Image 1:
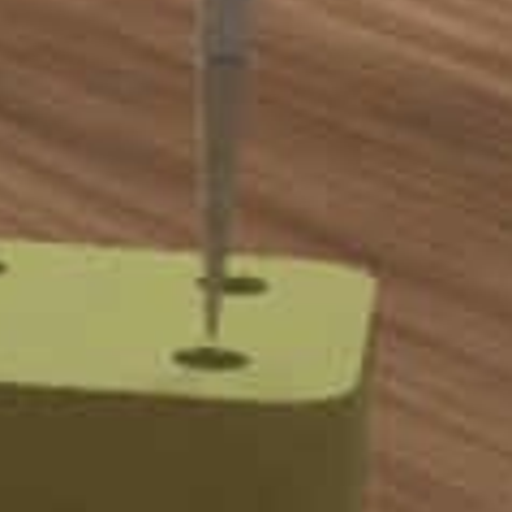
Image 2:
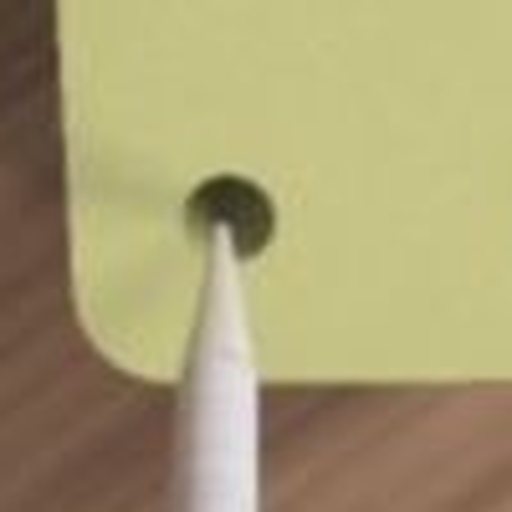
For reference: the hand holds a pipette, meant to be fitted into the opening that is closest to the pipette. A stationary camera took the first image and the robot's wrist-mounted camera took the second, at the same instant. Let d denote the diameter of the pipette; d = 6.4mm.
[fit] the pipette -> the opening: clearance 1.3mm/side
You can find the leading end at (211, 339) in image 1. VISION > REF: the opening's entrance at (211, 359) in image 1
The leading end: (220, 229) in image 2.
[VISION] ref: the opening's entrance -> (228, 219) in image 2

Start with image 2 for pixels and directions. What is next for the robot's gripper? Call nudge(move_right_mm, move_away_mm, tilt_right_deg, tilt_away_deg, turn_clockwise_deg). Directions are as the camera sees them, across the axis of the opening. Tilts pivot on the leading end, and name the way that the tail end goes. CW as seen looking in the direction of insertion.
nudge(0.7, 0.0, 0, 0, 0)
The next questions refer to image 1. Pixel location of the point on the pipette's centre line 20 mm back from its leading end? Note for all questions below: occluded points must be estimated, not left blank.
(219, 169)
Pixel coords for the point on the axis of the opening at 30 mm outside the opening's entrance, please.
(223, 104)
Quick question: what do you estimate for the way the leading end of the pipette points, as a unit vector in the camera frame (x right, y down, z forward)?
[-0.01, 0.97, 0.25]
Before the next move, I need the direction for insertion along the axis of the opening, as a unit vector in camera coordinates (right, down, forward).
[-0.01, 0.97, 0.26]
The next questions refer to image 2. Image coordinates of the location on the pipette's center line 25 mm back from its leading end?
(217, 344)
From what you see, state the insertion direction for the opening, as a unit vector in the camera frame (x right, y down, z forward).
[-0.05, -0.51, 0.86]
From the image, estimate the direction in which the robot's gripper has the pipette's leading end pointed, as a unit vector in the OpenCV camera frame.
[-0.06, -0.51, 0.86]
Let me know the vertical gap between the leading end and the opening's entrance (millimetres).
3
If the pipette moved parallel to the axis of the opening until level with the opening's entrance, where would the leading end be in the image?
(221, 219)
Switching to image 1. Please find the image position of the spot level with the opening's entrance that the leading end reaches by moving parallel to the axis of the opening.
(210, 360)
